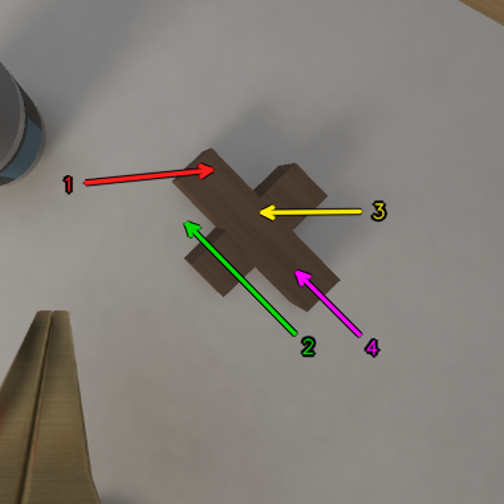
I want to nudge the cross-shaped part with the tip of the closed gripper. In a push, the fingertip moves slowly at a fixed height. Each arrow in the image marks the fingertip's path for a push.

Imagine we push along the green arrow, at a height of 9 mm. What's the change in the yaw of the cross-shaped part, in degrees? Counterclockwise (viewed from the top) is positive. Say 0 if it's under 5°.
-47
